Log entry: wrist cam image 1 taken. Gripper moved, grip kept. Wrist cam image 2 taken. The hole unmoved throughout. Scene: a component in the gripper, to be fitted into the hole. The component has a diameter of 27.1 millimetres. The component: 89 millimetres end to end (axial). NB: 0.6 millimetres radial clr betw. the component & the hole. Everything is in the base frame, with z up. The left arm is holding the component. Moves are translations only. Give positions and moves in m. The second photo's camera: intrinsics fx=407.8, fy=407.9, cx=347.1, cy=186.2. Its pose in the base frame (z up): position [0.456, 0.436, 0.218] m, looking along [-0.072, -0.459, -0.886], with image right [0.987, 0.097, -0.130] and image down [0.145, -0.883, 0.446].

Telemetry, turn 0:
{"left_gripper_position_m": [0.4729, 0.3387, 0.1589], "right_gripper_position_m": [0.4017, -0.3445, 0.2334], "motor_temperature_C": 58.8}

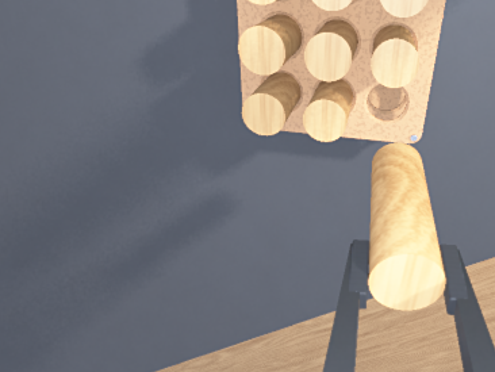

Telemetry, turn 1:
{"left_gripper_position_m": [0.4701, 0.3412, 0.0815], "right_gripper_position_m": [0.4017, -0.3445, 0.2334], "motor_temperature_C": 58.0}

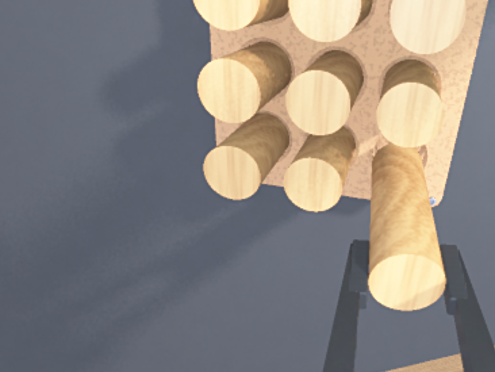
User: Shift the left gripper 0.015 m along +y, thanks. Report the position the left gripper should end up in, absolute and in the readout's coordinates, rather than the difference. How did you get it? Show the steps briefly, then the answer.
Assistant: Now at [0.4701, 0.3412, 0.0815]
Move by [0.0000, 0.0150, 0.0000]
x: 0.4701 + 0.0000 = 0.4701
y: 0.3412 + 0.0150 = 0.3562
z: 0.0815 + 0.0000 = 0.0815
Answer: [0.4701, 0.3562, 0.0815]

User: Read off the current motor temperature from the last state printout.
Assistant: 58.0 C

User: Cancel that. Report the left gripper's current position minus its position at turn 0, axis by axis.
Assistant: [-0.0028, 0.0025, -0.0774]
